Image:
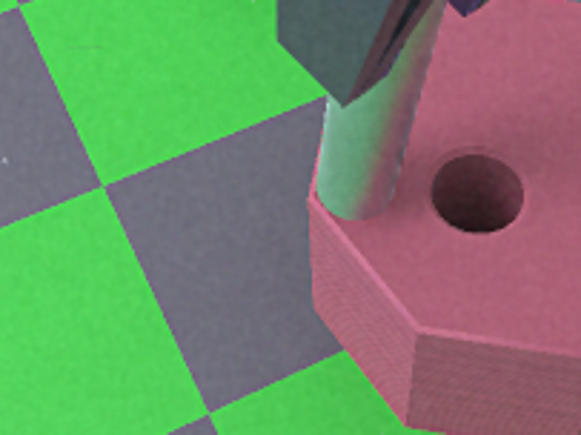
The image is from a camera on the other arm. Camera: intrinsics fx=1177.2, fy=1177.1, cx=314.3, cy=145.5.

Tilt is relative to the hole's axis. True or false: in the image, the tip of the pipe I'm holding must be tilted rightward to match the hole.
True

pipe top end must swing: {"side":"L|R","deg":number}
{"side":"L","deg":5}

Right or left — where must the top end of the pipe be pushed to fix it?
It must be pushed to the left.

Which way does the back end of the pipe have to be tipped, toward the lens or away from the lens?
Away from the lens

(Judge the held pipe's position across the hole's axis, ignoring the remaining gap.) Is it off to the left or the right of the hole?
left

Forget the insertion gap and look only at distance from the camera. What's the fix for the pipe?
Move it away from the camera.

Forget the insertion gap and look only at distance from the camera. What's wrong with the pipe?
Too close to the camera.

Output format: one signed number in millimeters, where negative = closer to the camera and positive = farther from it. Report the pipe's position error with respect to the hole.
-3
